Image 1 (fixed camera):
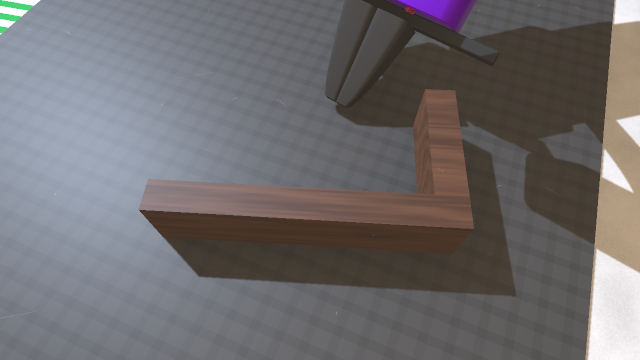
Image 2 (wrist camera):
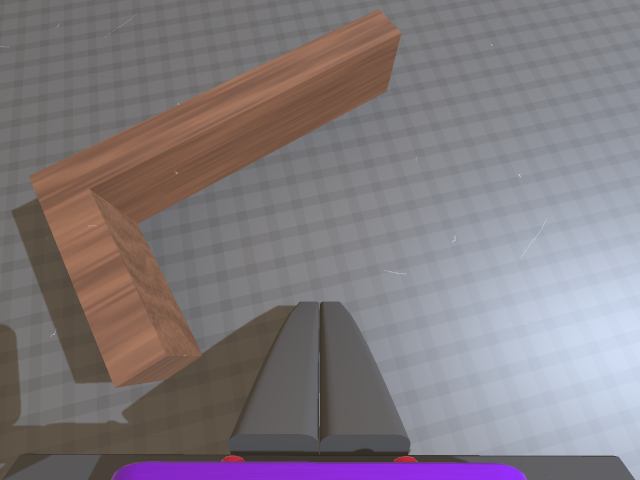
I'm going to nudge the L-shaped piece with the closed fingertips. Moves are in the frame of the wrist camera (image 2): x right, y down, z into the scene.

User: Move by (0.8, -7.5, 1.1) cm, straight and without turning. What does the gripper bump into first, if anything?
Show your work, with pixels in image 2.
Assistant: Path of the gripper's tip: (319, 307) to (339, 112)
Height above the table: 0.7 cm to 2.1 cm
Nothing is in the way.
Answer: Nothing
